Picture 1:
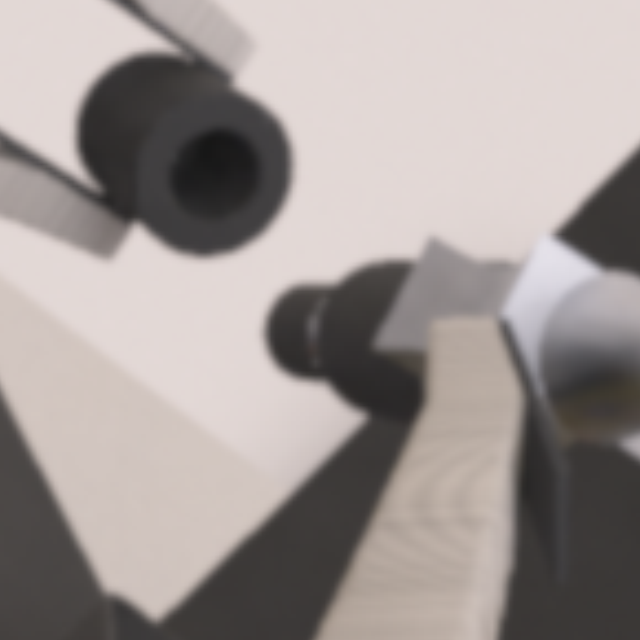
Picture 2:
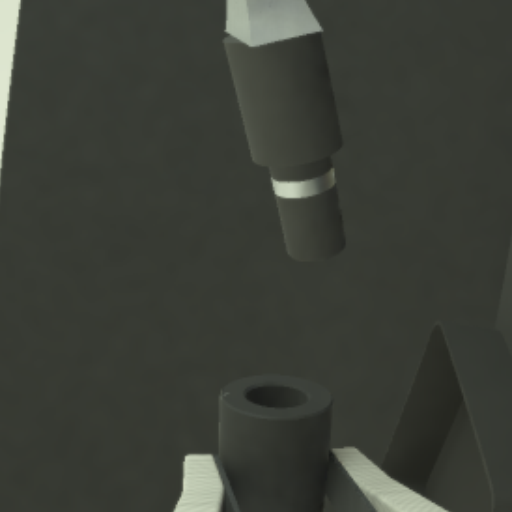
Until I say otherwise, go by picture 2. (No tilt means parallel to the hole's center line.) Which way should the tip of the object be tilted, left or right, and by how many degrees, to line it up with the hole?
Left, 12 degrees

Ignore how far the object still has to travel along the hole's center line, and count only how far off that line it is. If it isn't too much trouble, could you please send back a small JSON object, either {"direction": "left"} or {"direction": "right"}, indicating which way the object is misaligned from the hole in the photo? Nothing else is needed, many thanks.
{"direction": "right"}

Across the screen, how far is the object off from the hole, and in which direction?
6.5 mm to the right

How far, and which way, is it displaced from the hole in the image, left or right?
6.5 mm right

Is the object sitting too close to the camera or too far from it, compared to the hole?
Too far

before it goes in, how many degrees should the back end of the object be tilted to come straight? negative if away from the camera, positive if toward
-13°
